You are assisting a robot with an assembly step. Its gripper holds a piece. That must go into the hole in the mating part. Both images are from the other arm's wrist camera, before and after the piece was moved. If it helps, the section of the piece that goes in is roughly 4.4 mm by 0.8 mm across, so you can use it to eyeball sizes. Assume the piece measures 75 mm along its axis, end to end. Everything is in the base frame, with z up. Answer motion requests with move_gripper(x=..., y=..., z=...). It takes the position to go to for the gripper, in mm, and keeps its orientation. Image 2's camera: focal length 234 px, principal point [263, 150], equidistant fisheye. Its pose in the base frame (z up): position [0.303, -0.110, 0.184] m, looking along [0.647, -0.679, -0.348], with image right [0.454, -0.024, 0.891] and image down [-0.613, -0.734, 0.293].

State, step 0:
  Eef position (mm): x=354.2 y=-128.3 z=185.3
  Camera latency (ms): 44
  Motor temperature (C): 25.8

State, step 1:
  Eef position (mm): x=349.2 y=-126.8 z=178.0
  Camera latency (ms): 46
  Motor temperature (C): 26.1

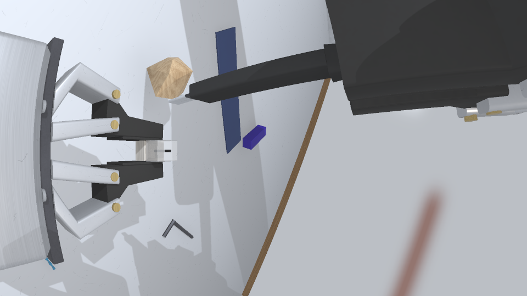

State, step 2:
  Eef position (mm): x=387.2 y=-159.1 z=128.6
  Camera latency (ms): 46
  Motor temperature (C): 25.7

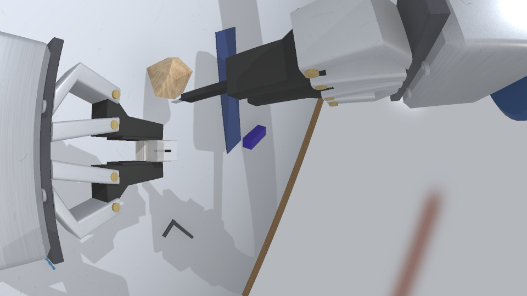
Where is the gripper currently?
x=387.2 y=-159.1 z=128.6
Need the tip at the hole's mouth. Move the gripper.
move_gripper(x=369.1, y=-179.8, z=134.0)
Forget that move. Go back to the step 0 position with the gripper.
move_gripper(x=354.2, y=-128.3, z=185.3)
